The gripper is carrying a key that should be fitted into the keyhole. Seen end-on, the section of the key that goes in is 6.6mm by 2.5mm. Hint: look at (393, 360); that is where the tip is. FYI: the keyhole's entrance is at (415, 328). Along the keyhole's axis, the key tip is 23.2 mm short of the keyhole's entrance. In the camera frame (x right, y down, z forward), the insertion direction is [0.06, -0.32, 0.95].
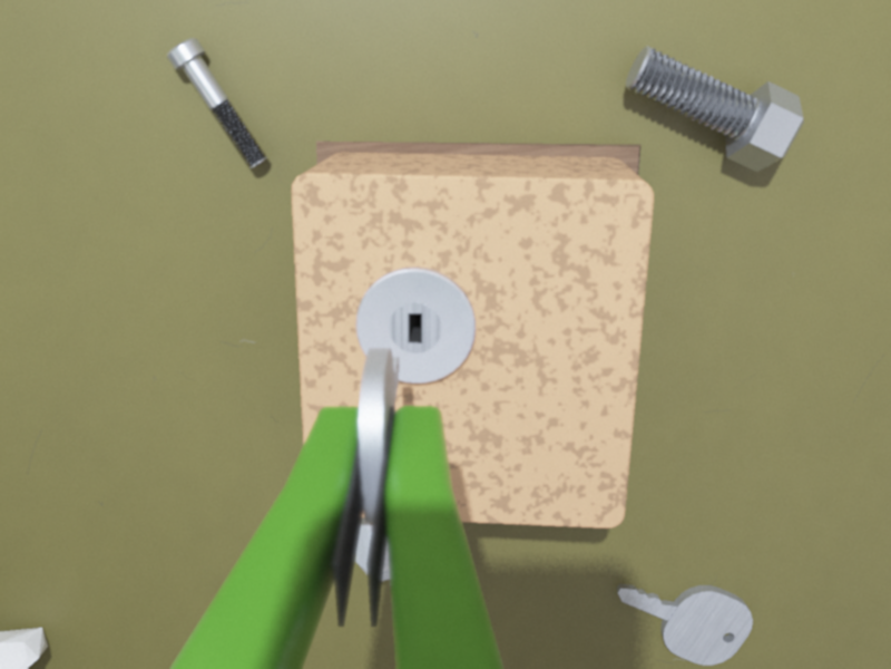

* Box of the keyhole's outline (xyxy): [408, 313, 422, 343]
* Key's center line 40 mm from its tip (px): (376, 448)
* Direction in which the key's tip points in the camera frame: [0.01, -0.33, 0.94]
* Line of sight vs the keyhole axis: 19°
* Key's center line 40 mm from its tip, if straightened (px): (364, 445)
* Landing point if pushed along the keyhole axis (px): (404, 326)

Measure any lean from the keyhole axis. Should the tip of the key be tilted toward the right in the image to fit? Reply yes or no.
yes

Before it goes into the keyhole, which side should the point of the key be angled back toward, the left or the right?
It should be angled back toward the right.
